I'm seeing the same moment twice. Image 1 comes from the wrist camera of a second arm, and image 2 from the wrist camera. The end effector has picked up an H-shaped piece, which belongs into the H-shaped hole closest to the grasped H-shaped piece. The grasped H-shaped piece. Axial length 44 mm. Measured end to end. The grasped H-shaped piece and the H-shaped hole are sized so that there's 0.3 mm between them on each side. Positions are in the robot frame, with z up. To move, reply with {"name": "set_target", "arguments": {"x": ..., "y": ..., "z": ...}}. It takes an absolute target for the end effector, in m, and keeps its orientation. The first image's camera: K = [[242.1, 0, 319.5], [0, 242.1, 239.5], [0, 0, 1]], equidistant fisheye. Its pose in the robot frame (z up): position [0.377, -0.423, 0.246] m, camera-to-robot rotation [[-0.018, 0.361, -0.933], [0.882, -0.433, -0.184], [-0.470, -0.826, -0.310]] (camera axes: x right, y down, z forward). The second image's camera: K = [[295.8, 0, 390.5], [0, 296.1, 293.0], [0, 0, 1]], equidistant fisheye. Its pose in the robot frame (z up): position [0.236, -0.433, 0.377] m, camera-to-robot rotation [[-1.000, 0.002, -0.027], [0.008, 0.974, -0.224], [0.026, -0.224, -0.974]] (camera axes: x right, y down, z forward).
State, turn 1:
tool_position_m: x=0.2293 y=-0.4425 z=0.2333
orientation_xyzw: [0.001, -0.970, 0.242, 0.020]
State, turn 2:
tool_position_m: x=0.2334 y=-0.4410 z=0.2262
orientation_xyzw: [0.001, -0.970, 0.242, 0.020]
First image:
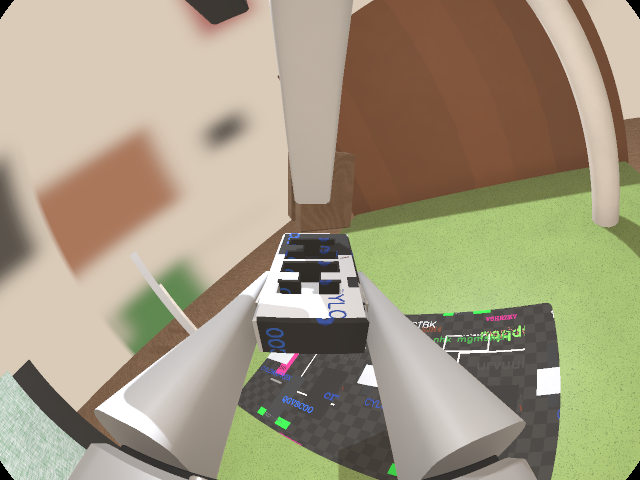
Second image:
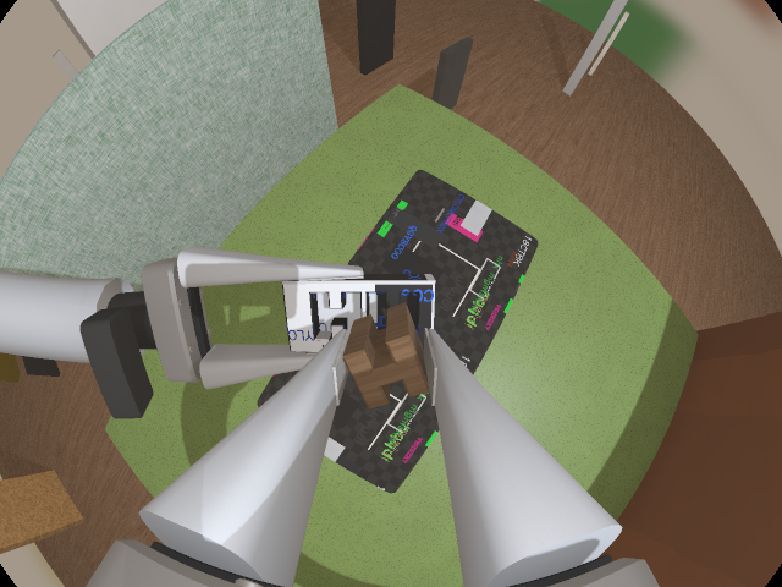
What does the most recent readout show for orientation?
[0.001, -0.970, 0.242, 0.020]

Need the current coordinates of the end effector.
x=0.2334 y=-0.4410 z=0.2262

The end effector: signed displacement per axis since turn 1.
x=0.0041 y=0.0015 z=-0.0071

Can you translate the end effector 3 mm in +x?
{"name": "set_target", "arguments": {"x": 0.2364, "y": -0.4410, "z": 0.2262}}
